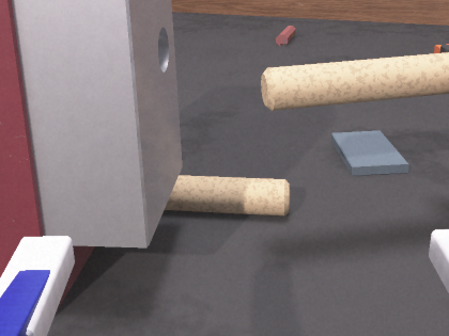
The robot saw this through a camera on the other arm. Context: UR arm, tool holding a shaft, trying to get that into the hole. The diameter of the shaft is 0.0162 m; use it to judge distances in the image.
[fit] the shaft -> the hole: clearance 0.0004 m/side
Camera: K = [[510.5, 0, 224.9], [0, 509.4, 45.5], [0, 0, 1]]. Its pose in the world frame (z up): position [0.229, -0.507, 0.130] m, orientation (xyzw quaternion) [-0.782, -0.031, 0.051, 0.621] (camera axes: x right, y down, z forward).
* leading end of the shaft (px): (264, 89)
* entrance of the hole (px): (163, 49)
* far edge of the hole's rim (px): (168, 50)
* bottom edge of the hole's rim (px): (163, 72)
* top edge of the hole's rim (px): (163, 27)
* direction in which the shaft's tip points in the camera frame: [-0.99, 0.08, -0.13]
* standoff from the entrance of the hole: 37.5 mm
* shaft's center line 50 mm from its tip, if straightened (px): (401, 89)
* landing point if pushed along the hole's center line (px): (166, 90)
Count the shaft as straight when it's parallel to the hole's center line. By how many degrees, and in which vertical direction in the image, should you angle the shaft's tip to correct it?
4° up
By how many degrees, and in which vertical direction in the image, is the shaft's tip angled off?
4° down
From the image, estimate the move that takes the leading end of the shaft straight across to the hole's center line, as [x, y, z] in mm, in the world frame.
[0.0, -0.4, 16.3]
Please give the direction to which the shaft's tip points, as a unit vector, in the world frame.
[-0.97, -0.25, -0.01]
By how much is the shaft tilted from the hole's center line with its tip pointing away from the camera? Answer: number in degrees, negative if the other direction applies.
-14
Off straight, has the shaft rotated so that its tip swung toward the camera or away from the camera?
Toward the camera
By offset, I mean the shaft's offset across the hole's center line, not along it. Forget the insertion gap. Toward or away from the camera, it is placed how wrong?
Too far away from the camera
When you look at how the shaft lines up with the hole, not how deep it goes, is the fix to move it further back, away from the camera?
No
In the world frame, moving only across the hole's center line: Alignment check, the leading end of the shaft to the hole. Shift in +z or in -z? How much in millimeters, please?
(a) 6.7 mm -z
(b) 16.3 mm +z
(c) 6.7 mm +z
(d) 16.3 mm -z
b
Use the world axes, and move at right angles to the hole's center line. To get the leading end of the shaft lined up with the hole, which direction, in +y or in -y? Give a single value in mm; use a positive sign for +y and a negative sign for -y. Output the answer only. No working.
-0.4
